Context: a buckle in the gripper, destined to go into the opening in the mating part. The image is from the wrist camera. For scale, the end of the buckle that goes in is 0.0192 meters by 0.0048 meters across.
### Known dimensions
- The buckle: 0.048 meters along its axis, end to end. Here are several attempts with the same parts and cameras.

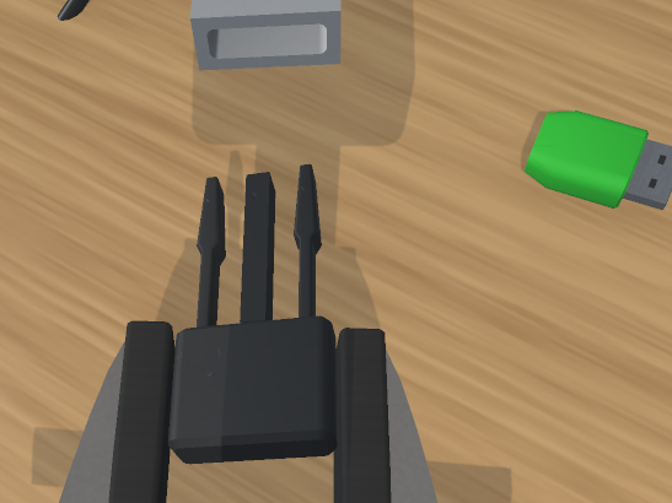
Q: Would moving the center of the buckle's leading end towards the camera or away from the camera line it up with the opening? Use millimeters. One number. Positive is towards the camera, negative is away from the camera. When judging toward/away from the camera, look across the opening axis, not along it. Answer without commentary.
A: 1.8

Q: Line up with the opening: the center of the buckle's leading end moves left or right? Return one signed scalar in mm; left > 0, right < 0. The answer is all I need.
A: -0.2

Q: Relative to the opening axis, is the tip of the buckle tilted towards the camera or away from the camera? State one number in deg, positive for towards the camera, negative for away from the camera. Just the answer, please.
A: 0

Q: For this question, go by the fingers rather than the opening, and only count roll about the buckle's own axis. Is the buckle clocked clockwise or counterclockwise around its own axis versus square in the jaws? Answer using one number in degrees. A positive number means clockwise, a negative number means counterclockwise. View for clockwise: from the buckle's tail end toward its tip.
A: -14

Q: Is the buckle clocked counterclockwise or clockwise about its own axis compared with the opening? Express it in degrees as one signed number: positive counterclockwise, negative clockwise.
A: 8

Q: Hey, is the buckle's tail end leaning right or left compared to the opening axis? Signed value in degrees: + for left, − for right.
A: 0

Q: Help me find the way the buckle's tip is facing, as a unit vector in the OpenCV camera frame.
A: [0.03, -0.91, 0.42]

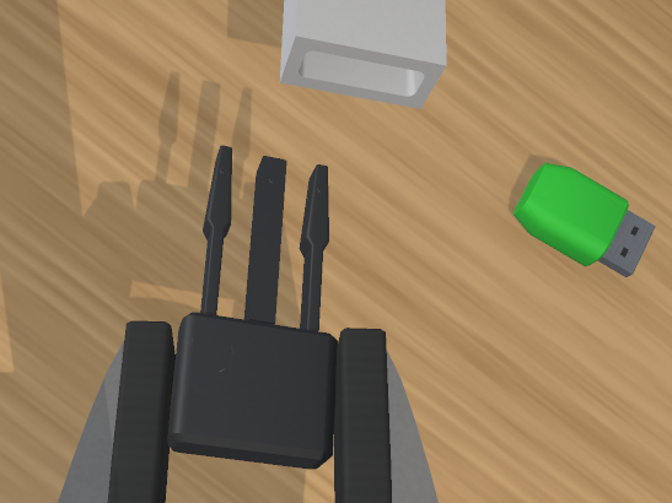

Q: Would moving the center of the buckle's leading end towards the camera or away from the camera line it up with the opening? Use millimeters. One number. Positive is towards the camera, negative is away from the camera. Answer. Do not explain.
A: -3.1

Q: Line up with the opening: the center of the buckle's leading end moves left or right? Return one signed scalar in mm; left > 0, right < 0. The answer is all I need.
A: -14.1

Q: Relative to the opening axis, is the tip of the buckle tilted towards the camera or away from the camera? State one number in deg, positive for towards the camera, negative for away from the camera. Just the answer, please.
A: 1

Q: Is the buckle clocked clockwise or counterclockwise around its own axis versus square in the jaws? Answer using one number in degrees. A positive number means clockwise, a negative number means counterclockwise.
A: 12

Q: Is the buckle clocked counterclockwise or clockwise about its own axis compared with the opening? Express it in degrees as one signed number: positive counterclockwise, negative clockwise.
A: -1

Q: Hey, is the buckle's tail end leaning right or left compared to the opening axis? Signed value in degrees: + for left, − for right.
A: 1

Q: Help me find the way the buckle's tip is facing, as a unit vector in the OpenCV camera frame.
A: [0.07, -0.95, 0.29]

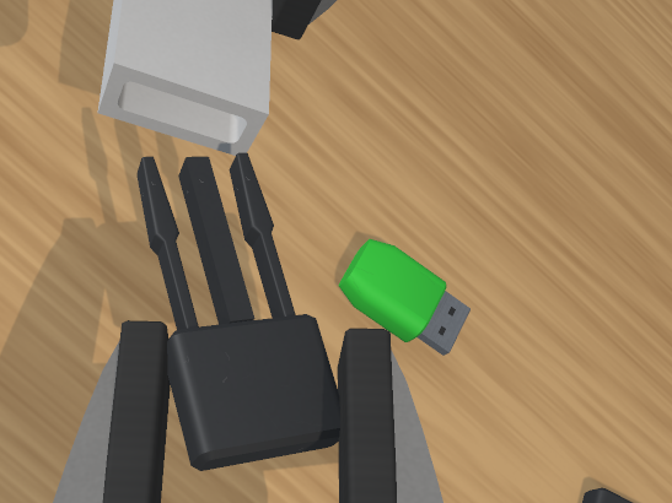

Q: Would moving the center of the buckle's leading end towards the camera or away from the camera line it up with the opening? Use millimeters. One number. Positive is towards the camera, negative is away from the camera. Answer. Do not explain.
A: -0.9

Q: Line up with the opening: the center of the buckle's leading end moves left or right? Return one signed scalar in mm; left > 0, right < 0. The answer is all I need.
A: 2.2

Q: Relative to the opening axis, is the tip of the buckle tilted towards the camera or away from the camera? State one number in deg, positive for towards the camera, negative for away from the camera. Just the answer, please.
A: 8

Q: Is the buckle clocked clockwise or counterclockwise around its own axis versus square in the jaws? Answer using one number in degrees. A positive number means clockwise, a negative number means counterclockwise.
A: 18

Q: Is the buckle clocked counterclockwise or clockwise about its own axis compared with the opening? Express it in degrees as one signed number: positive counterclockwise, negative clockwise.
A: 5

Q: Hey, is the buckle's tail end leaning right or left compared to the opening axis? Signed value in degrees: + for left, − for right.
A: -18

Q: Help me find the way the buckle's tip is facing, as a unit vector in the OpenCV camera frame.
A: [-0.26, -0.94, 0.24]

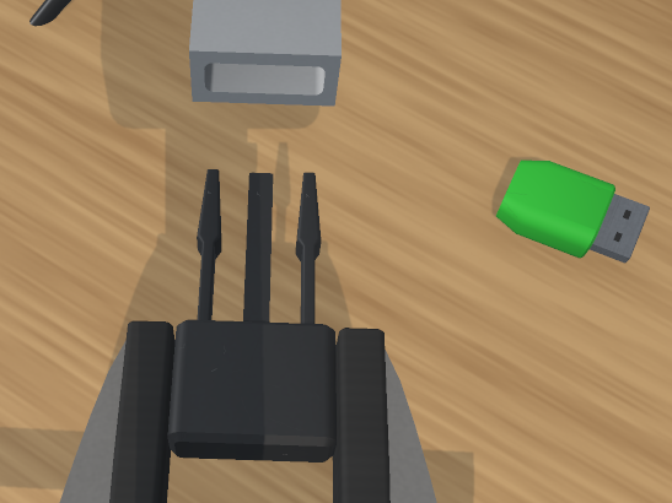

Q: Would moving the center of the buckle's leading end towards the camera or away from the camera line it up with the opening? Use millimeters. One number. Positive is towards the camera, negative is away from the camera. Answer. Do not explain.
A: 0.0

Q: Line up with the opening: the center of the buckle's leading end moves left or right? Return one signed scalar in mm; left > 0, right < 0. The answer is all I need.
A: 0.0

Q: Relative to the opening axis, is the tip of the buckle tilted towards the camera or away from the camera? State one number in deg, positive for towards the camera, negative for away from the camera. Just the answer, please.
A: 0

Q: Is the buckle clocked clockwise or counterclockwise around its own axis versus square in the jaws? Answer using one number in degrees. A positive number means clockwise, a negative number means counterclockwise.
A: 0

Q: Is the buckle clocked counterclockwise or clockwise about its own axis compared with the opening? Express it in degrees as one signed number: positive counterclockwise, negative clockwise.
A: 0

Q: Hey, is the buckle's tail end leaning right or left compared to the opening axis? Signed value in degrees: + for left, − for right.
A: 0

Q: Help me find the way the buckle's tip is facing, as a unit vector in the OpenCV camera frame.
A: [0.03, -0.91, 0.42]

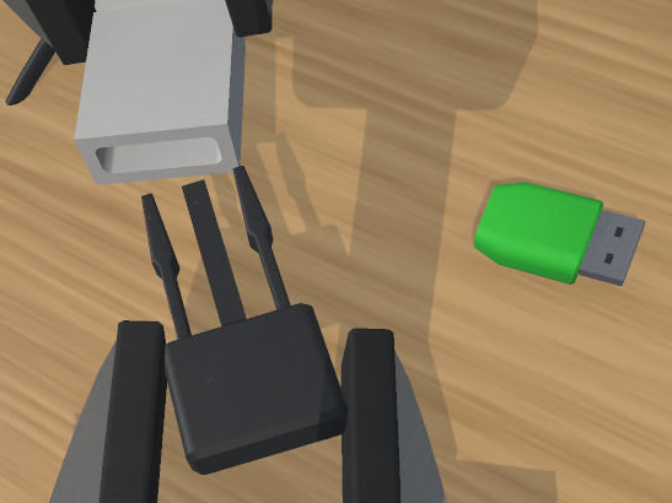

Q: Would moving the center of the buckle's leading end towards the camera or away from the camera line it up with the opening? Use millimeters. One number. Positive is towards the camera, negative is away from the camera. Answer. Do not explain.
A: -1.1

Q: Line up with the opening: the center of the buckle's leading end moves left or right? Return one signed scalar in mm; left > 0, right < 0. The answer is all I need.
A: 6.5

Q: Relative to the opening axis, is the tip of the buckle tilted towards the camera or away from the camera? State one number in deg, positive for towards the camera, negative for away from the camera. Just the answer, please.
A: -5

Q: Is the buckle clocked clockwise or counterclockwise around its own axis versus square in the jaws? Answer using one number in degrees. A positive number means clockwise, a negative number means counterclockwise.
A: -9

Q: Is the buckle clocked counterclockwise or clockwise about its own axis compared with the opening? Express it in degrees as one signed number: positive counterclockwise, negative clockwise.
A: -1

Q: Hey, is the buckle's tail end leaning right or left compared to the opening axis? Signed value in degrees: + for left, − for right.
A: -16

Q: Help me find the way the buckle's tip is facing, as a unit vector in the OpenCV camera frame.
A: [-0.25, -0.86, 0.44]

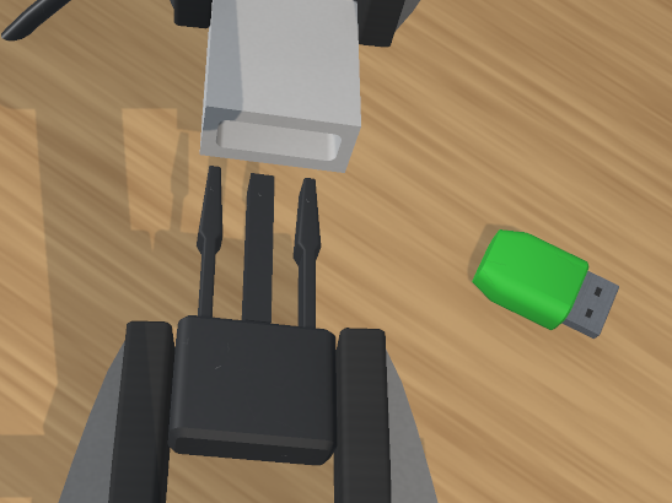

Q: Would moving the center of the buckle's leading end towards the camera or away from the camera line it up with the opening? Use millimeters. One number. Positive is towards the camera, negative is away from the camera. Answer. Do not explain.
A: -0.4

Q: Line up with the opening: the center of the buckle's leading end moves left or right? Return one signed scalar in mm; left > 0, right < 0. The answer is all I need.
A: -2.8

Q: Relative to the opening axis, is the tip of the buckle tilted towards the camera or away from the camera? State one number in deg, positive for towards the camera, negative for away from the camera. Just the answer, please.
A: 0

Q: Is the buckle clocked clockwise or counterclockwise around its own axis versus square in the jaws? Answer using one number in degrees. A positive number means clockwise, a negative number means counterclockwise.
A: 8

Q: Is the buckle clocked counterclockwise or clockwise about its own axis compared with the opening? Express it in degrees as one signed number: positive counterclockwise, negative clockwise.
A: 0

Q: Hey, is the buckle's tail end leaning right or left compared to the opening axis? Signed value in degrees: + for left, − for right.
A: 0

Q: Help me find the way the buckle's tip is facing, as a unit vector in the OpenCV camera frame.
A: [0.03, -0.90, 0.42]

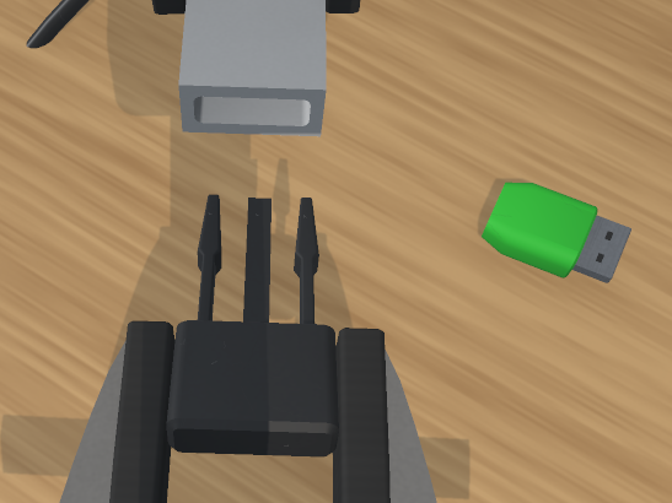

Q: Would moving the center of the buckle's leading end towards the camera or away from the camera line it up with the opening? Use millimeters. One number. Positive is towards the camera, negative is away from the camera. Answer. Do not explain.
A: -0.3

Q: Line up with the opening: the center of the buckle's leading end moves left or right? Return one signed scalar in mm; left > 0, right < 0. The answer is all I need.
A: 2.0

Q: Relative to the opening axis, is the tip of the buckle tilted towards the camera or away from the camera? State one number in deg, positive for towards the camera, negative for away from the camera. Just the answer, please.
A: -11

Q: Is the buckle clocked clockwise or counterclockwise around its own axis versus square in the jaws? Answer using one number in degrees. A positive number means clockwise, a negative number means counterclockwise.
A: 0

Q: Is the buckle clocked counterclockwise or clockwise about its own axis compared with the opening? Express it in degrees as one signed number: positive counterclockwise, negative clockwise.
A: 0

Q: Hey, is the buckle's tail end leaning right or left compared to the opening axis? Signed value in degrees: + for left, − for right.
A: 0

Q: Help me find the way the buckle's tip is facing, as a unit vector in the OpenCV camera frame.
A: [0.03, -0.82, 0.57]

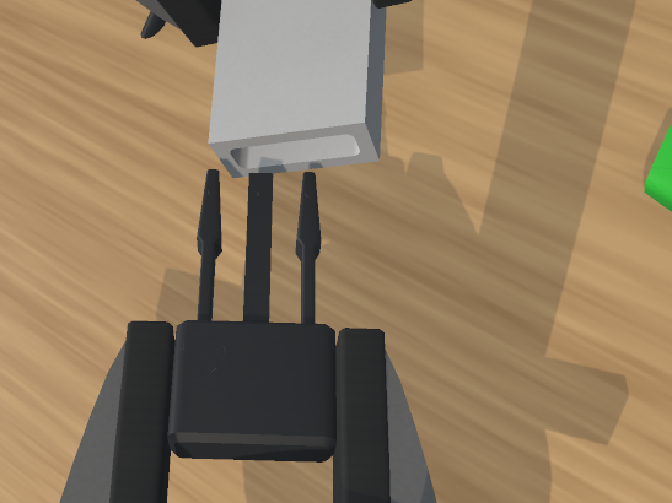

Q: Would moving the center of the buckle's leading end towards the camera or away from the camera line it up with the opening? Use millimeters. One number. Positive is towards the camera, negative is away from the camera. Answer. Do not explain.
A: 2.0

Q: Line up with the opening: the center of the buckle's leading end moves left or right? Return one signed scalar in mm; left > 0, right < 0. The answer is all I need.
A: -5.0

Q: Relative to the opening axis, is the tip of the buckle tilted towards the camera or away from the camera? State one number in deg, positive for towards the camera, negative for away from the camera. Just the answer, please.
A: -12

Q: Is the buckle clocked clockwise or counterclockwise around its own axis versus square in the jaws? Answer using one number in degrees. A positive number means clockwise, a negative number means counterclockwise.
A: -1

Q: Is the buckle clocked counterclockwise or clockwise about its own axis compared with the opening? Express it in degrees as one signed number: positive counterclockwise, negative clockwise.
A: -19

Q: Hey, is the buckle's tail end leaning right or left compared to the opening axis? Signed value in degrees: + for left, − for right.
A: -2

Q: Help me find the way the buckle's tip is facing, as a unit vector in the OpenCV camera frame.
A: [0.03, -0.91, 0.42]
